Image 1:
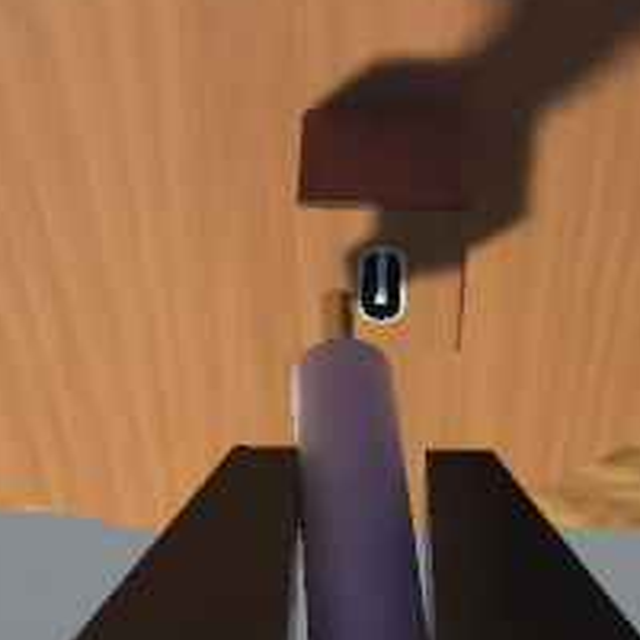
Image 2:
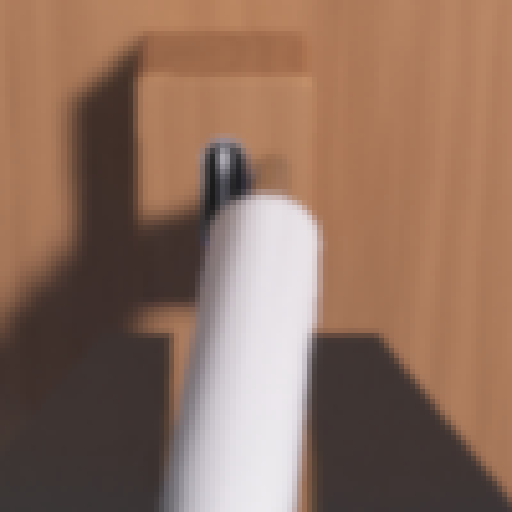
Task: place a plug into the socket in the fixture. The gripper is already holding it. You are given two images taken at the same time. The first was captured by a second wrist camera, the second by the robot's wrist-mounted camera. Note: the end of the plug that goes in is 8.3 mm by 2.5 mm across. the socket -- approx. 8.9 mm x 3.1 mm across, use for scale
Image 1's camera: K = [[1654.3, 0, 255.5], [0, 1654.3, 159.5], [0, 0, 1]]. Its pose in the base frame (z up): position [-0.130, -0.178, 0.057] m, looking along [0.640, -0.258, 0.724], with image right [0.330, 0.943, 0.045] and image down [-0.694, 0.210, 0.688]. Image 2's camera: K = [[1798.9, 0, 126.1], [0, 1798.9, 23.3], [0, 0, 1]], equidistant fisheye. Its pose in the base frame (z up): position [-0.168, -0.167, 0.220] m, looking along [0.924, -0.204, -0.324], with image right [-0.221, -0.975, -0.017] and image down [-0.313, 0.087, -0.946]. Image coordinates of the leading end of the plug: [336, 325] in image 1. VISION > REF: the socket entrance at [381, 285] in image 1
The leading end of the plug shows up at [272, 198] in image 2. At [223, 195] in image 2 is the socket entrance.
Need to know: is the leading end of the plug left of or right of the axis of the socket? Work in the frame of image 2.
Right
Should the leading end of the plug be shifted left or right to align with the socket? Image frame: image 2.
Left
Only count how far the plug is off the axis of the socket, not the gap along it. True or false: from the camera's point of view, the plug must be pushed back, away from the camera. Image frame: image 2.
True
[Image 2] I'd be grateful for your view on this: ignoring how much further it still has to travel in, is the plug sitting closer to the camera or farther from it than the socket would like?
closer
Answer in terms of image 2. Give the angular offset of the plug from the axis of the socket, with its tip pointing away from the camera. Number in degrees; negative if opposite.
-10
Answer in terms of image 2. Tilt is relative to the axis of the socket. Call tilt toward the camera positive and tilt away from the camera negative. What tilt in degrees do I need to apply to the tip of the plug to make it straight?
-10°
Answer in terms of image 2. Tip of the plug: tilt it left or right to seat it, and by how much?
Left by 6°
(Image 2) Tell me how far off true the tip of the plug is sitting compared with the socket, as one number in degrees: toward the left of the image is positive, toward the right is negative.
-6°
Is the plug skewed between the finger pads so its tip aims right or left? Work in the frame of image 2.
Right
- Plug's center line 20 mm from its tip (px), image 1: [354, 513]
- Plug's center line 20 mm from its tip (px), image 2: [248, 369]
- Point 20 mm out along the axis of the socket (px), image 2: [223, 319]
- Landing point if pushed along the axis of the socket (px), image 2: [271, 180]
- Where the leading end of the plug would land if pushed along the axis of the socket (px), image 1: [337, 294]
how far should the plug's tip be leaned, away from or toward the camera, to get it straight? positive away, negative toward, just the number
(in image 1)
-10°
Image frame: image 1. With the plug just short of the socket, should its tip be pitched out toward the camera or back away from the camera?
Out toward the camera
